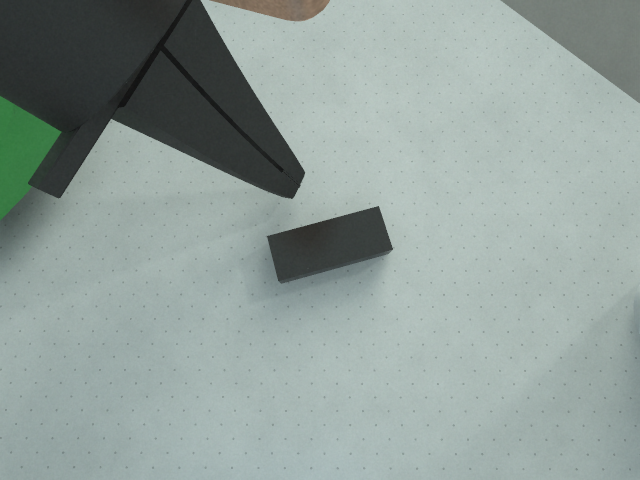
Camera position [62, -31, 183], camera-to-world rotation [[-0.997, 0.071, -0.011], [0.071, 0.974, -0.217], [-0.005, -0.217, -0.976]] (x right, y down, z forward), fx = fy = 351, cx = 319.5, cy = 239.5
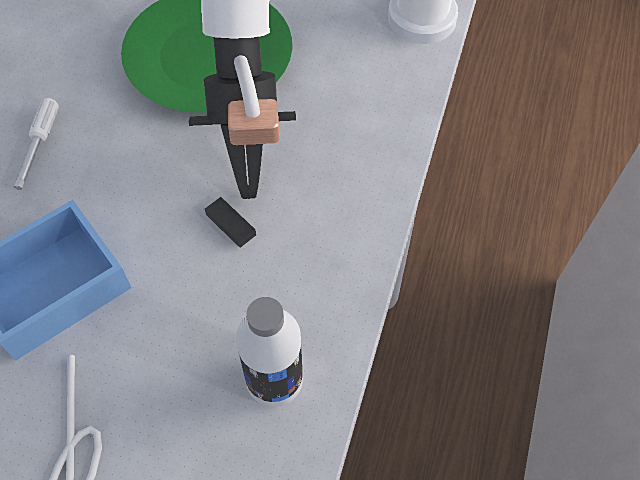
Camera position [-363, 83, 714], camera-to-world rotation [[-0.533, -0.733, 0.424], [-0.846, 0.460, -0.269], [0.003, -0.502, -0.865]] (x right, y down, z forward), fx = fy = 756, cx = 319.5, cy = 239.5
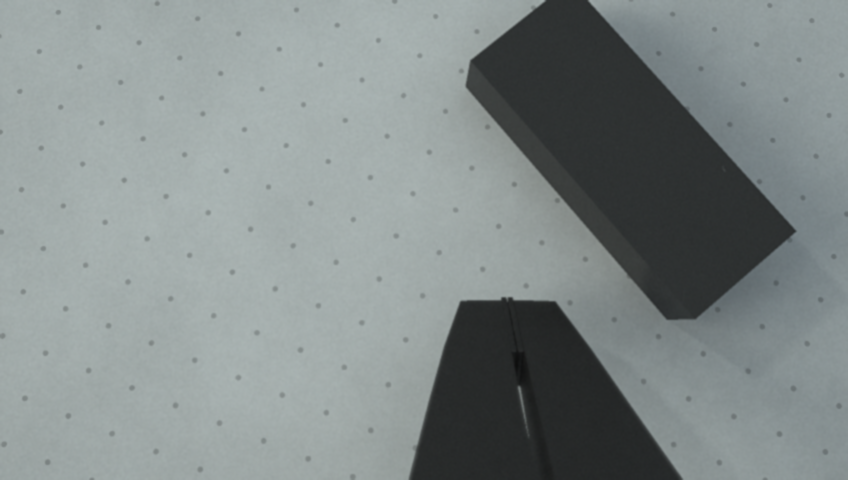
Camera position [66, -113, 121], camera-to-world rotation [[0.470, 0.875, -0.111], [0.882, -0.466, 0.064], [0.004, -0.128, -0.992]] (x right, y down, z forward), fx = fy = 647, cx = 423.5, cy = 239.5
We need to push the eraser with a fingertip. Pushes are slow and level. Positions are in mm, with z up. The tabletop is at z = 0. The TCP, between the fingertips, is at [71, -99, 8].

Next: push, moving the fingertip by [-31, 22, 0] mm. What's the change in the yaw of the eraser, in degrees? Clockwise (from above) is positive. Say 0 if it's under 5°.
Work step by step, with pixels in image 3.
The push goes from [505, 314] to [531, 104].
In image 3, it goes mostly up.
The center of mass is at [619, 153]. Projected to the push's height, it's at [623, 150].
The push's line passes left of the center of mass.
Pushing up, left of the center of mass, turns it clockwise.
Answer: 21

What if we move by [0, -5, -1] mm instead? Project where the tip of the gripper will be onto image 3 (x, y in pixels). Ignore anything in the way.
[479, 328]

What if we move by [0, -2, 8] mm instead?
[501, 319]

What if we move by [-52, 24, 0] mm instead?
[482, 3]

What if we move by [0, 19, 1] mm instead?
[600, 263]
